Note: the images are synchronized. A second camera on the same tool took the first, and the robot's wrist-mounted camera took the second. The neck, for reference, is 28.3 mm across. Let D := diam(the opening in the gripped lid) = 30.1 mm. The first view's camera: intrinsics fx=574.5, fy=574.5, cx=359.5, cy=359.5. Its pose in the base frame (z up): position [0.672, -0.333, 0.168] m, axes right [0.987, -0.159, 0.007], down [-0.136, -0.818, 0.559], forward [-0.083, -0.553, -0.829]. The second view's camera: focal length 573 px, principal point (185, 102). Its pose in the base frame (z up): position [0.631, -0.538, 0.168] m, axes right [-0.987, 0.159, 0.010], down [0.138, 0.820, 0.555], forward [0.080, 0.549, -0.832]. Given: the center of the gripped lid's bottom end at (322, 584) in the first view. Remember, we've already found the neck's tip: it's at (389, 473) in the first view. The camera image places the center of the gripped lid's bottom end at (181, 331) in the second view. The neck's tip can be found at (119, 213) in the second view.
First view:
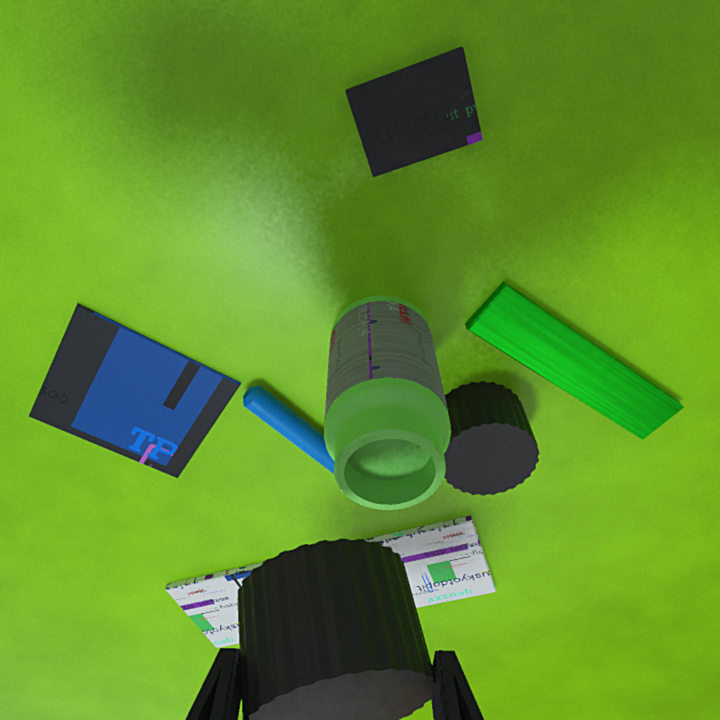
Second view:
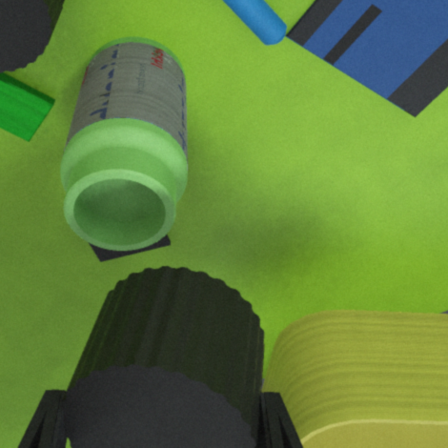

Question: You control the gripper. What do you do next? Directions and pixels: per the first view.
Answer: Tilt the gripped lid's back end 11° left and 9° closer to the camera, pivoting on its leading end. Move the gripped lid 15.4 mm right and 1.4 mm farther from the camera. Then push it straight on.
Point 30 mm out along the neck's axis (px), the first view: (397, 576)
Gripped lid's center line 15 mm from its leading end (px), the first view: (335, 661)
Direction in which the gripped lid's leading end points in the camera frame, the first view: [-0.20, -0.66, 0.72]
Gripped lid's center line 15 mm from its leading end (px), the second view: (165, 395)
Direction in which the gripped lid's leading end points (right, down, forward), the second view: [0.18, -0.42, 0.89]
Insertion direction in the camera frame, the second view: [-0.01, -0.56, 0.83]
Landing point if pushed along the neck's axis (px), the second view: (180, 217)
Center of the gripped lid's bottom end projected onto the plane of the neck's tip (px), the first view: (328, 469)

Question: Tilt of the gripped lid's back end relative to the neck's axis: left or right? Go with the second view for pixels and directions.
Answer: Left
